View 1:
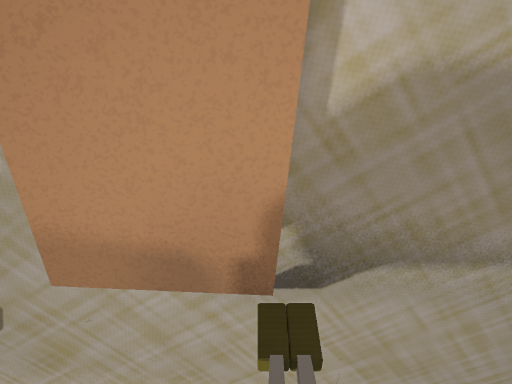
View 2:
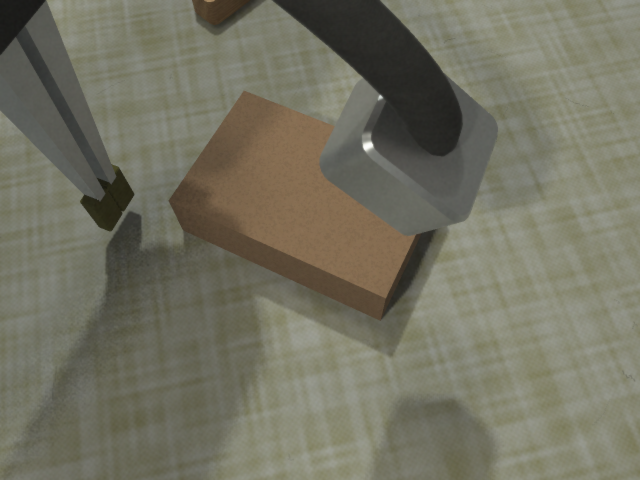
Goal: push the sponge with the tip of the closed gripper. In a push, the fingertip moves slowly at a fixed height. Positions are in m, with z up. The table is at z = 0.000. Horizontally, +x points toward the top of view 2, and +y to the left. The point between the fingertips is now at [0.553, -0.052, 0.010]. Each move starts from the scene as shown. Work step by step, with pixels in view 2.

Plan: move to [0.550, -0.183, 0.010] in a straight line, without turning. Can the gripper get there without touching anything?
Path of the gripper's tip: [117, 210] to [409, 214]
Height above the table: 0.010 m to 0.010 m
After 0.027 m, a finger hits the sponge at [169, 200].
Answer: No

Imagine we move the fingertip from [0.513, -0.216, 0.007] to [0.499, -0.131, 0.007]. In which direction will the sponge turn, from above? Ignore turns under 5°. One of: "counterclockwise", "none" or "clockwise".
Center of mass: [309, 201]
Path: [492, 292] to [291, 326]
Looking along the push, its line passes 0.054 m left of the center of mass.
Pushing on the left turns it clockwise.
Answer: clockwise

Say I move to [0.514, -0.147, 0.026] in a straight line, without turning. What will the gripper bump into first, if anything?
Path of the gripper's tip: [117, 210] to [328, 274]
Height above the table: 0.010 m to 0.026 m
After 0.025 m, a finger hits the sponge at [168, 200].
Answer: The sponge

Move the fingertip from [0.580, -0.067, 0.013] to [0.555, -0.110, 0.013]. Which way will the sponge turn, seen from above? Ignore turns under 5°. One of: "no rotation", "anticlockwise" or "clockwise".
Center of mass: [309, 201]
Path: [156, 155] to [245, 201]
Looking along the push, its line passes 0.014 m right of the center of mass.
Pushing on the right turns it counterclockwise.
Answer: anticlockwise

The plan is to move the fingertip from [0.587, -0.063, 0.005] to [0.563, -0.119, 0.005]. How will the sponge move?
Center of mass: [309, 201]
Path: [153, 153] to [268, 196]
The line of the push goes through the center of mass.
That leaves almost no lever to turn it.
Answer: It slides along with almost no turn.

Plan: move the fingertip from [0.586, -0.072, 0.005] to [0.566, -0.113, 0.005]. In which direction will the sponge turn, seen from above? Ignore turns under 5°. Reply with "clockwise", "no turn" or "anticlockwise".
Center of mass: [309, 201]
Path: [171, 154] to [256, 190]
Looking along the push, its line passes 0.001 m right of the center of mass.
That leaves almost no lever to turn it.
Answer: no turn
